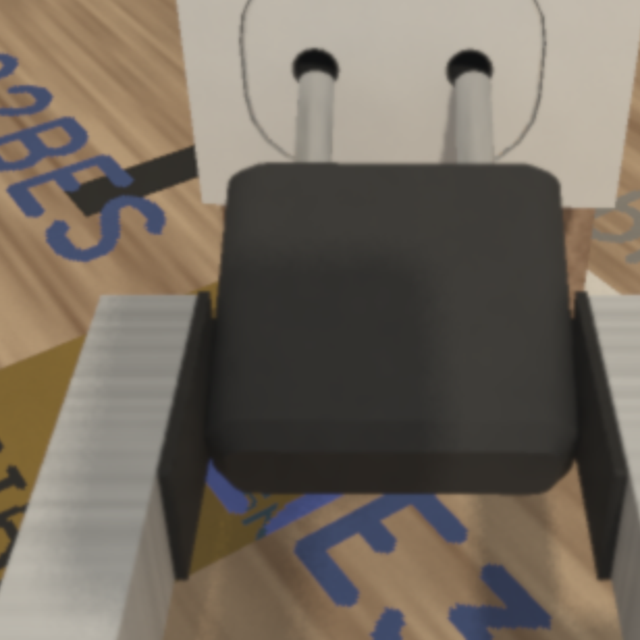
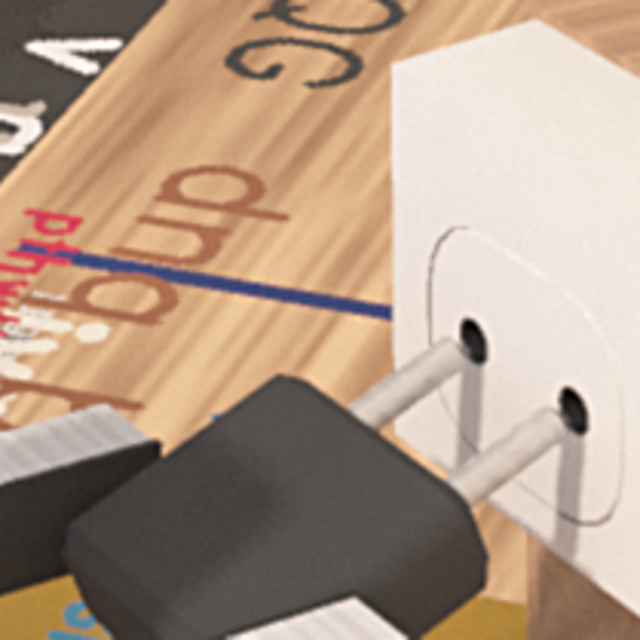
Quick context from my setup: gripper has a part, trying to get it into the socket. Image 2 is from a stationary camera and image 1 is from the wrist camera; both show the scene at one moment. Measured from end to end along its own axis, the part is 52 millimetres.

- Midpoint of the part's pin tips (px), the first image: [394, 80]
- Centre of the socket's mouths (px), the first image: [392, 70]
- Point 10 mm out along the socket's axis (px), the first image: [391, 111]
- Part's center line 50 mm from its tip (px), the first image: [392, 459]
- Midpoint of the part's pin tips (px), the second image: [506, 384]
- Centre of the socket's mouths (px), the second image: [523, 375]
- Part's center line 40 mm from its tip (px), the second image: [233, 587]
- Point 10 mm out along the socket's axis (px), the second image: [452, 401]
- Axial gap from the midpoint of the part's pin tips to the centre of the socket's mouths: 3 mm
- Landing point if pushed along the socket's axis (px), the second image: [524, 377]
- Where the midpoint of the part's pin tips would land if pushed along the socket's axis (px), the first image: [395, 70]
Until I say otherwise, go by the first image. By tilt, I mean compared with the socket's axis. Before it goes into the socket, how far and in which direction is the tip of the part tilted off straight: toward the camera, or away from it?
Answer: 19° toward the camera
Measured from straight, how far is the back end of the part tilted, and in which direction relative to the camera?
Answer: 19°, away from the camera
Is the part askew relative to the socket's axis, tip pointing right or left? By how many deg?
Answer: Left, 1 deg
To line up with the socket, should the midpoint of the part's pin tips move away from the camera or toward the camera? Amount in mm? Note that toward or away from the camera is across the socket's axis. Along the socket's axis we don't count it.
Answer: 0 mm
